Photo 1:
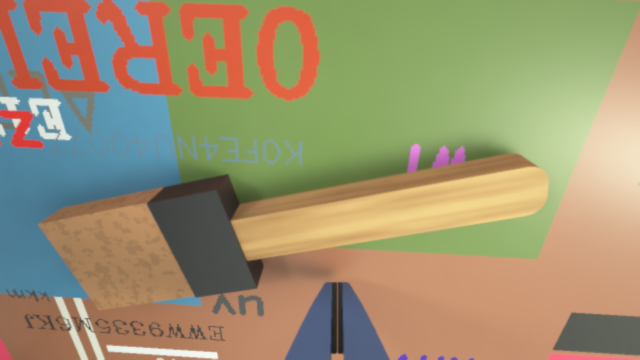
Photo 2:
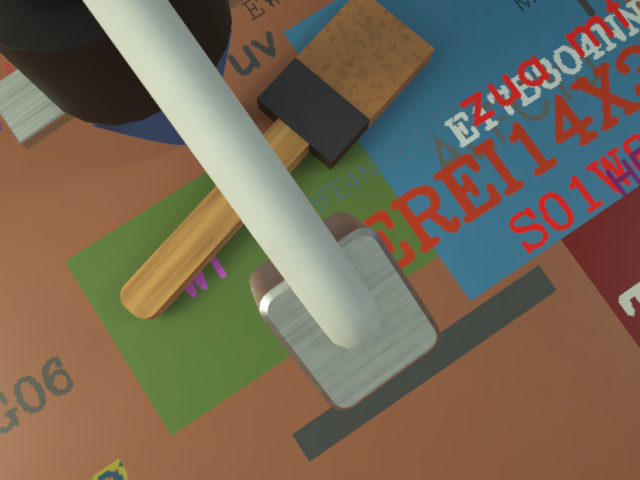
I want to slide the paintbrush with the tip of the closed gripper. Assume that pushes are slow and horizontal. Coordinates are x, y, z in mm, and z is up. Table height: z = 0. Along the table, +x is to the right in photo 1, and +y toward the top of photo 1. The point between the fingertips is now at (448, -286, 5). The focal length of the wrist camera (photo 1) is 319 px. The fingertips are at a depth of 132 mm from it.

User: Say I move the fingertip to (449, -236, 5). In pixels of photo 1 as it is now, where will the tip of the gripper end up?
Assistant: (341, 173)

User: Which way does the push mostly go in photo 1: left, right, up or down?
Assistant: up

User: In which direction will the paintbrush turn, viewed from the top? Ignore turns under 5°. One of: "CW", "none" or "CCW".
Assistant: CCW

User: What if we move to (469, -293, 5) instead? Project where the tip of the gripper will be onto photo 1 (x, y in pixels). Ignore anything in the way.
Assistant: (386, 297)

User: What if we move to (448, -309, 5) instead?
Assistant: (335, 323)

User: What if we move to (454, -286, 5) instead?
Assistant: (350, 285)
